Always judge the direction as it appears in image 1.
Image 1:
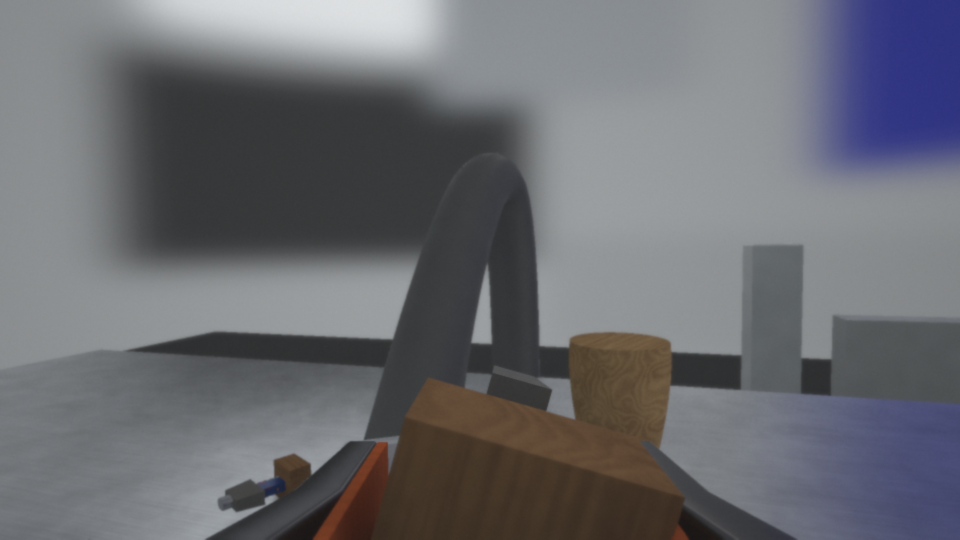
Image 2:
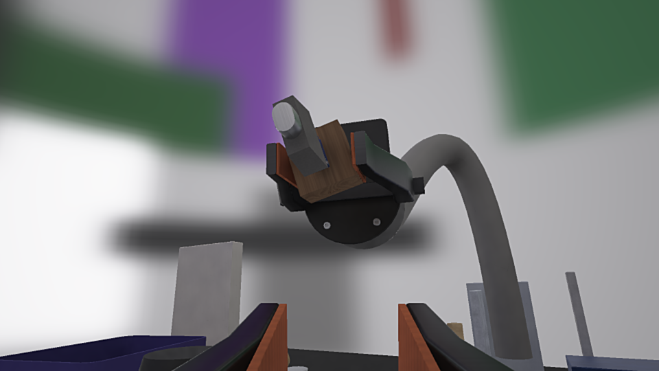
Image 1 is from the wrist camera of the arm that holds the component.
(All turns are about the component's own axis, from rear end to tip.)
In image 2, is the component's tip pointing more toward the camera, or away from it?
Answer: toward

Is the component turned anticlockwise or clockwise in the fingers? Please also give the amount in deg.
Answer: clockwise, 16°

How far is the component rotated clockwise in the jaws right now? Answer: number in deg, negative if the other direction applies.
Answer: 16
